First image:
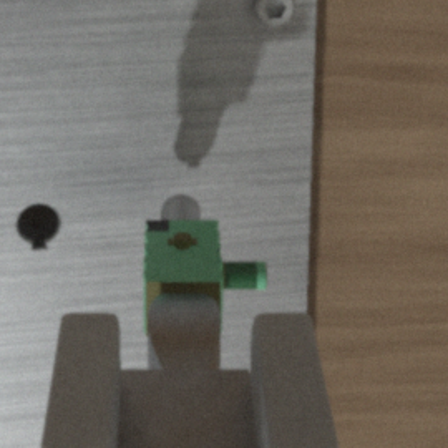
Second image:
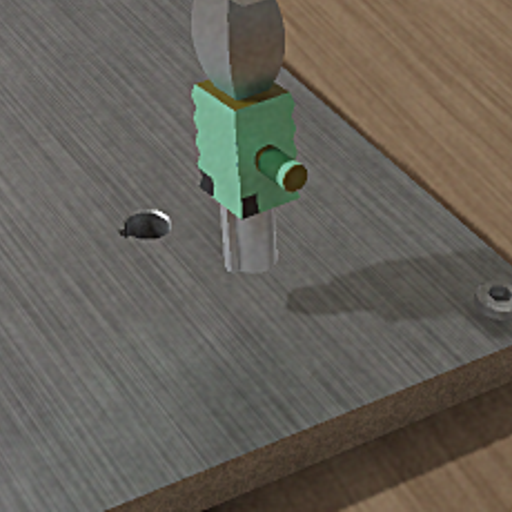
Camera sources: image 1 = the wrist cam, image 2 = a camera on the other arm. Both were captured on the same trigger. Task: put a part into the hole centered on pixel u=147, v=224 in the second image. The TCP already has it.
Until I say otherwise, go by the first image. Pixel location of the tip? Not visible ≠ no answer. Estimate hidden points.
(180, 211)

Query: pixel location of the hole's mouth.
(38, 224)

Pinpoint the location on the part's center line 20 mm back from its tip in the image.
(183, 310)

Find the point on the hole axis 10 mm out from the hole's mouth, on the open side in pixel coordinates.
(43, 265)

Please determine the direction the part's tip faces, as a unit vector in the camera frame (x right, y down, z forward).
[0.00, -0.29, 0.96]

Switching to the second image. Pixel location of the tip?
(254, 261)

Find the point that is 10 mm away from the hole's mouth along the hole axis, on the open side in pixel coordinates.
(150, 150)

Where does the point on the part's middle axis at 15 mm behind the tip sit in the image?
(244, 131)

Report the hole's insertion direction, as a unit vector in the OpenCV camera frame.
[-0.04, 0.87, 0.49]

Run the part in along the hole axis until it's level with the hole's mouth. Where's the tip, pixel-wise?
(250, 303)

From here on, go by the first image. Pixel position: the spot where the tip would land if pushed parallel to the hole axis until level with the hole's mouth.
(172, 190)

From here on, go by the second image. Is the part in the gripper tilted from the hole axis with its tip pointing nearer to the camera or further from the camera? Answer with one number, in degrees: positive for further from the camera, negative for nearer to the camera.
-6

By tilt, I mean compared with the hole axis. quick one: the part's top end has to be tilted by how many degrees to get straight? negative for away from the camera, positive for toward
+6°

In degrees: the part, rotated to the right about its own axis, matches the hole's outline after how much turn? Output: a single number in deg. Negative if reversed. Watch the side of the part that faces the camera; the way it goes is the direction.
0

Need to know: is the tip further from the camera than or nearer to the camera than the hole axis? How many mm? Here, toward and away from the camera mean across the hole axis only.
12.2 mm nearer

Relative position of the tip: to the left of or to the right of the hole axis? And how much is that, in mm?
11.7 mm right

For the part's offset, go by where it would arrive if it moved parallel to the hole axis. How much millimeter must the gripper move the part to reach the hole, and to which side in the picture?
11.7 mm to the left

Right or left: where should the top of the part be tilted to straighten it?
right

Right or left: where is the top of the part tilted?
left
